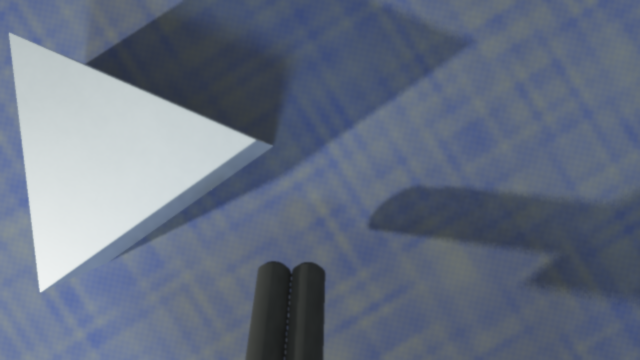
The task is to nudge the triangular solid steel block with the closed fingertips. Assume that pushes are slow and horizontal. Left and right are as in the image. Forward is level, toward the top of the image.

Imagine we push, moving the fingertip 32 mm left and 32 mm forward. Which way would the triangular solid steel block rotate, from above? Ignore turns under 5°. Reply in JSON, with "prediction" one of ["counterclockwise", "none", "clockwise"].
{"prediction": "counterclockwise"}
